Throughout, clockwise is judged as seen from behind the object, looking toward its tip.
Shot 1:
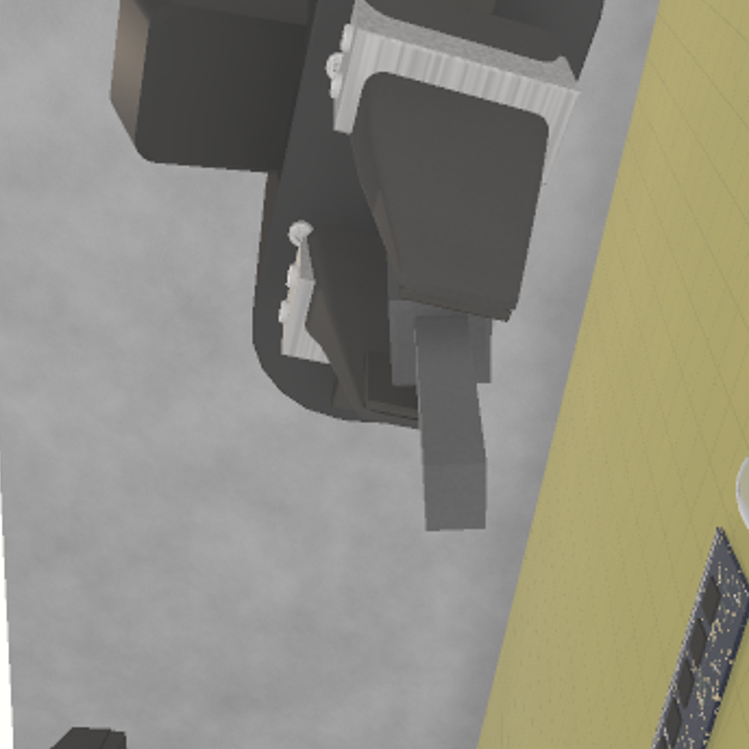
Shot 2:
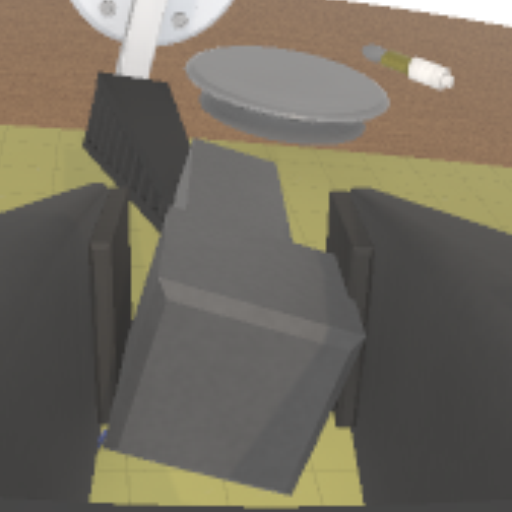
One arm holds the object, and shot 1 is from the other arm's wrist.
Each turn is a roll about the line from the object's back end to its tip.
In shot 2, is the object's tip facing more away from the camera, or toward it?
Away
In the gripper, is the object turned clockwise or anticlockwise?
Clockwise
